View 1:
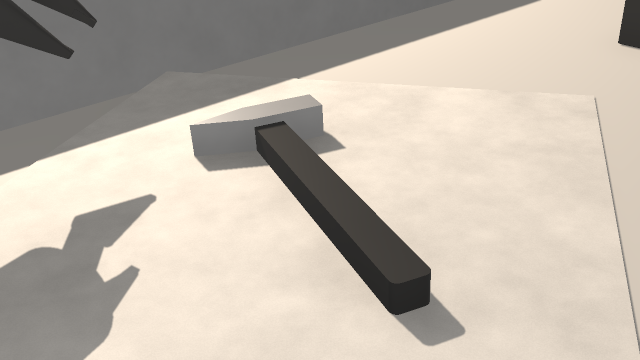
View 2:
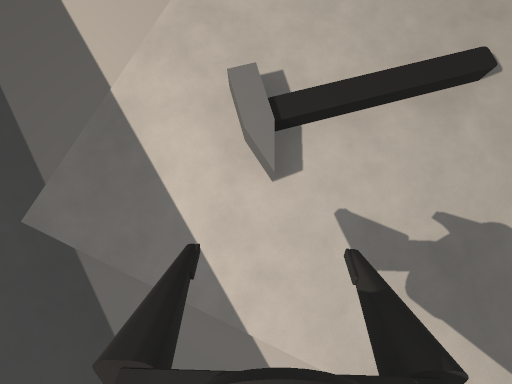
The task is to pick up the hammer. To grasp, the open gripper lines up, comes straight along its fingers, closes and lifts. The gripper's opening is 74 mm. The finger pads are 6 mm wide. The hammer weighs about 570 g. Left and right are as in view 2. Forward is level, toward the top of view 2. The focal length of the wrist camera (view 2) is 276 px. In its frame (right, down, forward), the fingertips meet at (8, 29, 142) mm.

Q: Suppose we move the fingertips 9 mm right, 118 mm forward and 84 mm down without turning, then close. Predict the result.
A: It's held firmly, and lifts cleanly.

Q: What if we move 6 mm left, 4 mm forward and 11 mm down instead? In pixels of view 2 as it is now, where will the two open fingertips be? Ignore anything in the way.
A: (193, 241) and (326, 245)

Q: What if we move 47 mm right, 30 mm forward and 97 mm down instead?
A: (275, 219) and (359, 222)

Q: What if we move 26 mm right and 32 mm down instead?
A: (250, 250) and (369, 254)

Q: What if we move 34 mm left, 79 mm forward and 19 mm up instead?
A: (134, 89) and (278, 94)
